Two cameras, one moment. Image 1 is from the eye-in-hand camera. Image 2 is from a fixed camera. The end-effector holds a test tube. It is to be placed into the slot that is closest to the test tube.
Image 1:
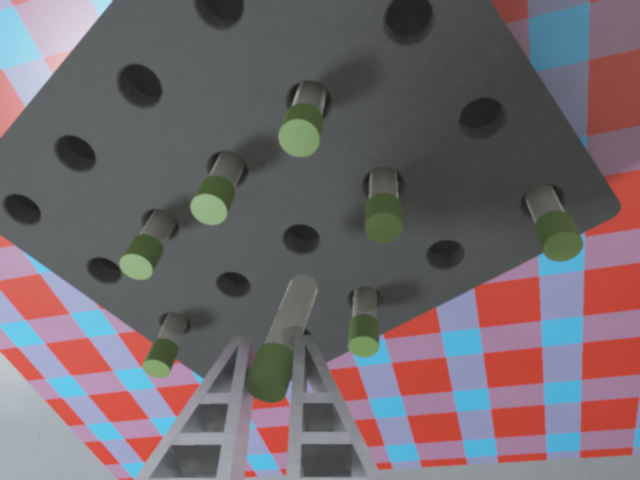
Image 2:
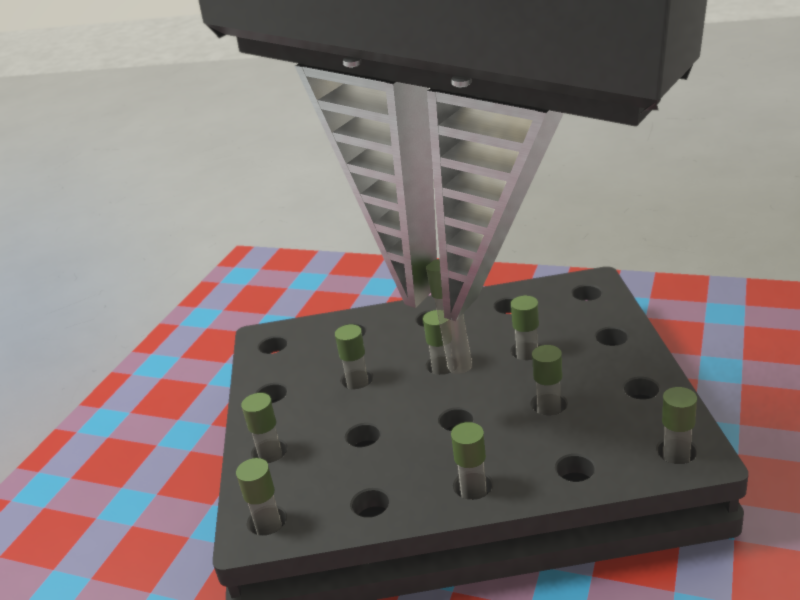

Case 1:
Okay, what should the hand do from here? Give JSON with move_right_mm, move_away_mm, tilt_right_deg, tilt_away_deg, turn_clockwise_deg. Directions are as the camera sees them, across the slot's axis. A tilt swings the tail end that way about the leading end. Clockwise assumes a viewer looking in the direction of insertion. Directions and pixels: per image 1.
{"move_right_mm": -3.3, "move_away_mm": 1.7, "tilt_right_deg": 7, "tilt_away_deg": 2, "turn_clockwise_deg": 0}

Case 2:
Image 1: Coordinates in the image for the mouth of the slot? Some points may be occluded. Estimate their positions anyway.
[301, 240]

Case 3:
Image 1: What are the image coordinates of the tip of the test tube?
[304, 284]

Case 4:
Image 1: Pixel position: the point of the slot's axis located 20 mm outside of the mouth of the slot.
[293, 280]

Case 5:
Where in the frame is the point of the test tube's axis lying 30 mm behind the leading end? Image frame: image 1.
[275, 360]

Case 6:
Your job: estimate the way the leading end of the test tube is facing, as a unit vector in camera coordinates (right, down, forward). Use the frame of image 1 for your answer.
[0.21, -0.55, 0.81]

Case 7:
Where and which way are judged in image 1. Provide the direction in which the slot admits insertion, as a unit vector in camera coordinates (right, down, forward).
[0.09, -0.60, 0.80]

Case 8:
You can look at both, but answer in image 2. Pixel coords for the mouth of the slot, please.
[456, 419]

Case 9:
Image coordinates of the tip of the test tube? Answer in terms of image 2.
[460, 368]

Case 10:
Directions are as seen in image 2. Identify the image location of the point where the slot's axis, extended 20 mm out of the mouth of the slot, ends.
[450, 373]

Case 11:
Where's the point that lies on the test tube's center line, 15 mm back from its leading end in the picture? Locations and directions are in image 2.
[453, 329]

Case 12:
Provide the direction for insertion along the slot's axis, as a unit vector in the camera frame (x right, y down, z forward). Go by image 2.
[0.13, 0.84, 0.52]

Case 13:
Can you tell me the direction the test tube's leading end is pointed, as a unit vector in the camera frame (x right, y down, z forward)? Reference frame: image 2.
[0.19, 0.89, 0.42]

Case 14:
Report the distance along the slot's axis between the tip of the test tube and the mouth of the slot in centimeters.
2.3 cm

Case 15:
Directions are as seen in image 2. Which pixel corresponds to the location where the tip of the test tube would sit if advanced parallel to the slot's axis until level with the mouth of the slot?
[466, 420]

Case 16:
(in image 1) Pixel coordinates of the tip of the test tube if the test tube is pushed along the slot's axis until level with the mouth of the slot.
[312, 238]

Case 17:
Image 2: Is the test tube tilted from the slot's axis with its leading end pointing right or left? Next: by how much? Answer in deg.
Right, 4°

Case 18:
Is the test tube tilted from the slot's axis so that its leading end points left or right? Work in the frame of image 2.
Right
